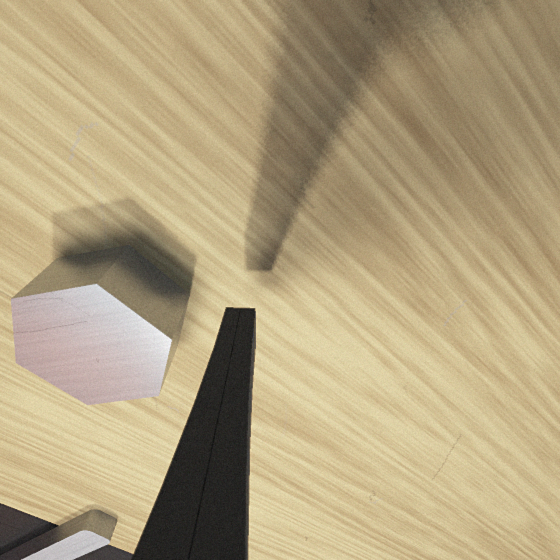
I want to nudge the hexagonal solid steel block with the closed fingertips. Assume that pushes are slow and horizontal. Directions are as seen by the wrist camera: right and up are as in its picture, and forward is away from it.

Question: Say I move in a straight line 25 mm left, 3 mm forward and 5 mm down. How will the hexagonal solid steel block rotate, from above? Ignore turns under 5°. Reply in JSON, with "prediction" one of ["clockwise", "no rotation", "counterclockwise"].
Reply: {"prediction": "no rotation"}
